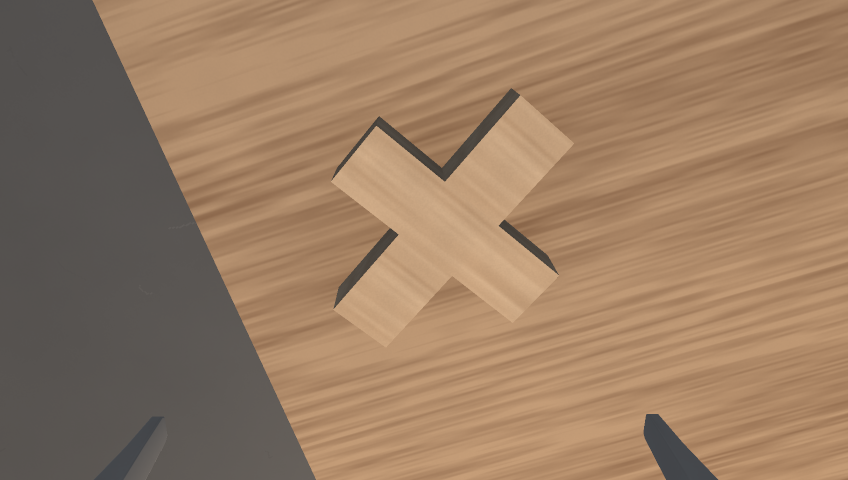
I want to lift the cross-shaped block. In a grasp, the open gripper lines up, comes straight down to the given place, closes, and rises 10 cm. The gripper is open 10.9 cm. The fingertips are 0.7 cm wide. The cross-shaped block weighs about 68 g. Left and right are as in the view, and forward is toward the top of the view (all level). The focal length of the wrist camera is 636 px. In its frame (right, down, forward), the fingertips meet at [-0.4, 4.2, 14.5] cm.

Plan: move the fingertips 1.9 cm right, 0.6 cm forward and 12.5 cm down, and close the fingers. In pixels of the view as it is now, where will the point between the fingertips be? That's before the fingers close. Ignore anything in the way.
[453, 225]

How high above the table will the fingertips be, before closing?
1.2 cm

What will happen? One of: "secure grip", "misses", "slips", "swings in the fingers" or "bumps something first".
secure grip

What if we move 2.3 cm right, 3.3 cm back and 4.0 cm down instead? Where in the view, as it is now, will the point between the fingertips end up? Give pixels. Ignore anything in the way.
[482, 434]

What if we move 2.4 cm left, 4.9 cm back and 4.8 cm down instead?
[336, 462]

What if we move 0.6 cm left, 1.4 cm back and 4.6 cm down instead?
[388, 370]
